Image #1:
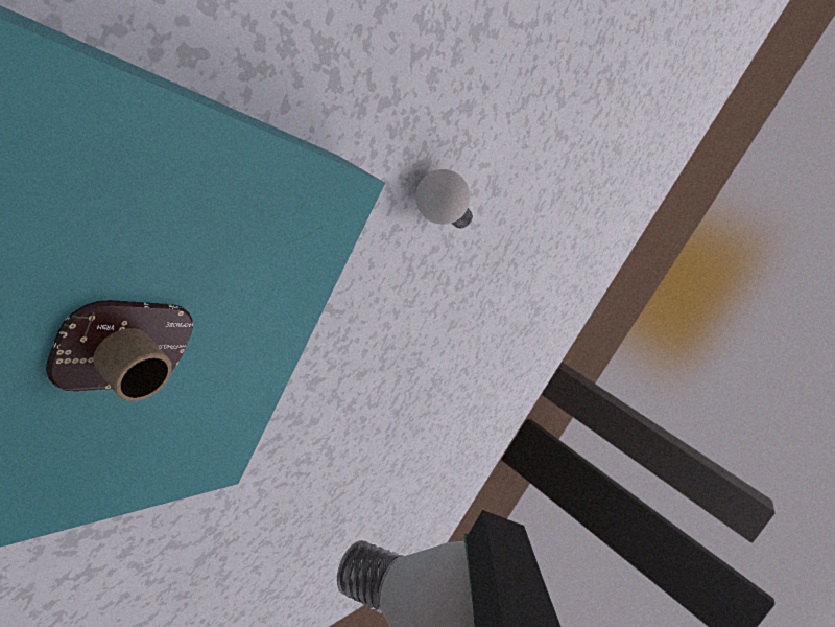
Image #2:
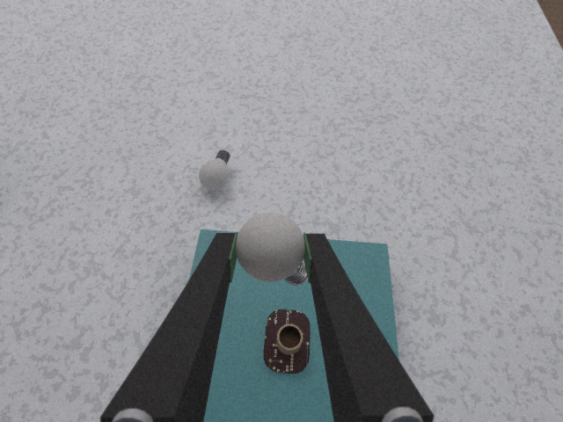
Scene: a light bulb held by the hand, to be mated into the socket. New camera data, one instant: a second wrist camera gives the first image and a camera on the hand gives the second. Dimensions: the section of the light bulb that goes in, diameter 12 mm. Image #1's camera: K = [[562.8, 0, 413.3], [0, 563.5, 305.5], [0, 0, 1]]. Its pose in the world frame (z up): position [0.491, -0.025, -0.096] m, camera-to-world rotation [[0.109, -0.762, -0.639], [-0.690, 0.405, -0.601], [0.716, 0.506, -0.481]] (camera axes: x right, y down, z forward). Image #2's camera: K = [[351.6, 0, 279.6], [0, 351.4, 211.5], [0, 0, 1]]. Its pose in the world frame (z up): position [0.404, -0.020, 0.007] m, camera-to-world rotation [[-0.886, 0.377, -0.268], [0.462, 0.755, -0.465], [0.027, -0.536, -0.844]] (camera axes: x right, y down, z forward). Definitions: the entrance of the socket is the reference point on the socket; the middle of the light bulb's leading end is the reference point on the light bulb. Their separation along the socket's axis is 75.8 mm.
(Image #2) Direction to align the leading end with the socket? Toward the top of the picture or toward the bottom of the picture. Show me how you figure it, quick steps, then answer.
Leading end at [297, 273], socket at [289, 336]
Gap along the axis ≈ 75.8 mm
Pushed straight in, it lands at [289, 321]
Its miss has a component of 15.8 px toward the top of the picture
Scale that way ≈ 1.68 px/mm
Offset = 15.8 / 1.68 = 9.4 mm
=> down
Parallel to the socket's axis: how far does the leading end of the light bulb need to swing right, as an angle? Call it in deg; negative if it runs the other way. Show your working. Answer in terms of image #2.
Leading end at [297, 273]
30 mm back along its center line: [267, 243]
If it were straight, that would be at [303, 241]
The difference has a component of 35.6 px left
At about 2.73 px/mm, that's 35.6 / 2.73 = 13.0 mm
Its tail end leans asin(13.0 / 30) = 26° that way, so its leading end points right
=> -26
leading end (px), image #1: [353, 566]
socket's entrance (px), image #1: [144, 378]
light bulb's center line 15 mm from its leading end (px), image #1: [409, 591]
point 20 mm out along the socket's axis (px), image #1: [183, 422]
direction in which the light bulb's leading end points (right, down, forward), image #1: [-0.83, -0.08, 0.55]
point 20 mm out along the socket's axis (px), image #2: [291, 328]
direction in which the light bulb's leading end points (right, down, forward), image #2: [0.41, 0.50, 0.76]
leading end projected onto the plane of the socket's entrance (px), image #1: [176, 373]
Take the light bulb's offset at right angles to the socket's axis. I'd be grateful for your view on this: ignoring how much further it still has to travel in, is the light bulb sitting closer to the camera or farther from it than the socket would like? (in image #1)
farther
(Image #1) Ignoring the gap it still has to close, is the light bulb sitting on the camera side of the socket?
No
